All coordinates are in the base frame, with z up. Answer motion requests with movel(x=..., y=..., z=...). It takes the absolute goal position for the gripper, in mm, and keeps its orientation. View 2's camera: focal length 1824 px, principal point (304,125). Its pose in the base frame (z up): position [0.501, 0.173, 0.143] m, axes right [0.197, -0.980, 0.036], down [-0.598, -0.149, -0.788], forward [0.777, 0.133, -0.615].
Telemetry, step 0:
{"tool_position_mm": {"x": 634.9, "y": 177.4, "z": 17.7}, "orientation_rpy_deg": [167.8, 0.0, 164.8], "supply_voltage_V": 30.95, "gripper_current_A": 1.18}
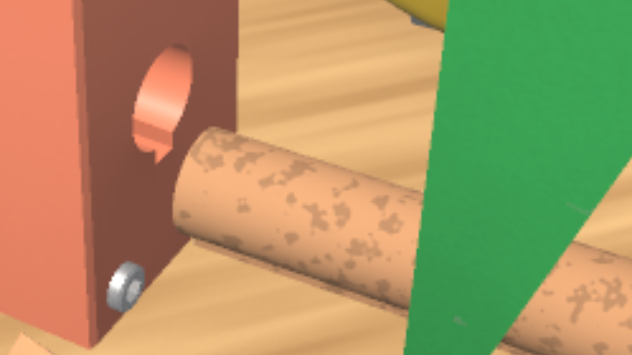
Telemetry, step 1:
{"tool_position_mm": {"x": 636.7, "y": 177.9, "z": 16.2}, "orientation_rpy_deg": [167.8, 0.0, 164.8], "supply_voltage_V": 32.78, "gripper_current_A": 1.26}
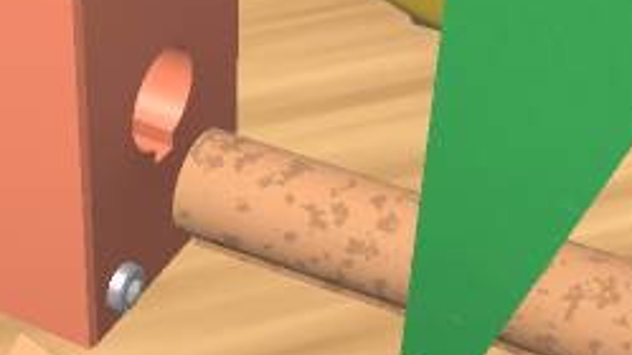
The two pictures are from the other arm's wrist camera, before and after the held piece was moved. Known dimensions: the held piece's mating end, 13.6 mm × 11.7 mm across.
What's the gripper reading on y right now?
177.9

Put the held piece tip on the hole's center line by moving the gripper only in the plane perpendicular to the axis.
movel(x=640.3, y=176.8, z=22.1)

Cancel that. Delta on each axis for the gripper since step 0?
{"x": 1.8, "y": 0.5, "z": -1.5}

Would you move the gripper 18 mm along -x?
movel(x=618.7, y=177.9, z=16.2)

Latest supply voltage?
32.78 V
